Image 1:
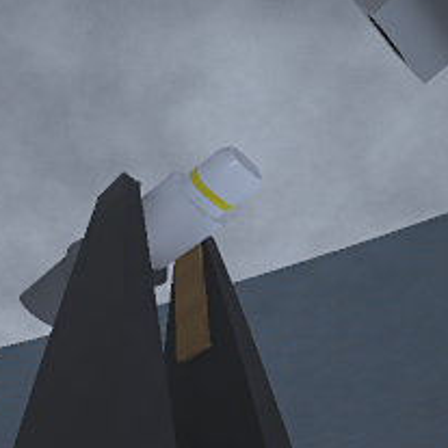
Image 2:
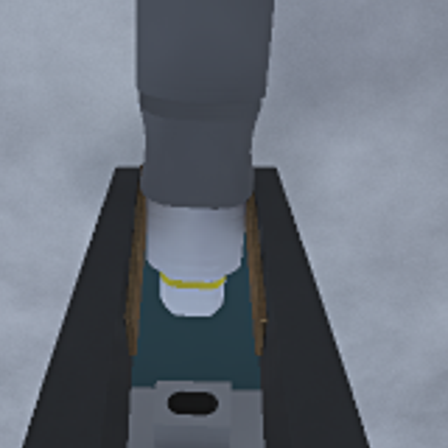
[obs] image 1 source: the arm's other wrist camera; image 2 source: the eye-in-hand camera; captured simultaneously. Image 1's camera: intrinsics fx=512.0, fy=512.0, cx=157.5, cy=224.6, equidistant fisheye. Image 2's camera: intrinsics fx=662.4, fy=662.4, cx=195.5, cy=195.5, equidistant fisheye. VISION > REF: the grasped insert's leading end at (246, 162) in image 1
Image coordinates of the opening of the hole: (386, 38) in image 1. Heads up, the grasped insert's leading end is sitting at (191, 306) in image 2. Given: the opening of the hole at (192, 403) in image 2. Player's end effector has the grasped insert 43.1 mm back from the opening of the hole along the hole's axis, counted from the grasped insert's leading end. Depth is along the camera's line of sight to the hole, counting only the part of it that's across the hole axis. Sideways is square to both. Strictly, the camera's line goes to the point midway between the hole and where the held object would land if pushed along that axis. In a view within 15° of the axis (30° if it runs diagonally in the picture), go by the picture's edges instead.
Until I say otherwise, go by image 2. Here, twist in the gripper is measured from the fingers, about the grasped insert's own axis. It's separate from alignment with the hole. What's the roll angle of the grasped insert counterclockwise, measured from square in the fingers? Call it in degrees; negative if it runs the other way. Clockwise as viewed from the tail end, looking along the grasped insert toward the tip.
-3

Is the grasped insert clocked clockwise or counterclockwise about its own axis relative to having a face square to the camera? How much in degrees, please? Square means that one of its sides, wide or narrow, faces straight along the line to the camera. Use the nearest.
Clockwise, 2°

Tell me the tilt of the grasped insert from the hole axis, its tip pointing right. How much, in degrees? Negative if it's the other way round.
-2

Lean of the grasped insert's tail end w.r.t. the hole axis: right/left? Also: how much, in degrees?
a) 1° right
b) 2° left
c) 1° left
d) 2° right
d
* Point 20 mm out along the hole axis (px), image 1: (320, 95)
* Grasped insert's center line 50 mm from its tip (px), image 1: (106, 270)
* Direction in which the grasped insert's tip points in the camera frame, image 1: [0.70, -0.54, -0.48]
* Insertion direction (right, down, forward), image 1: [0.67, -0.58, -0.47]
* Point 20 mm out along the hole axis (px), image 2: (192, 360)
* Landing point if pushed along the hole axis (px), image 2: (192, 408)
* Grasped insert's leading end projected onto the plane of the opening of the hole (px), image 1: (390, 40)

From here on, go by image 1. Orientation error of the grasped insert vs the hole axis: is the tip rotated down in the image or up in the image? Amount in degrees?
Down, 3°

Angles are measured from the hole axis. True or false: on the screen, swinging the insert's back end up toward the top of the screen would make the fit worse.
True
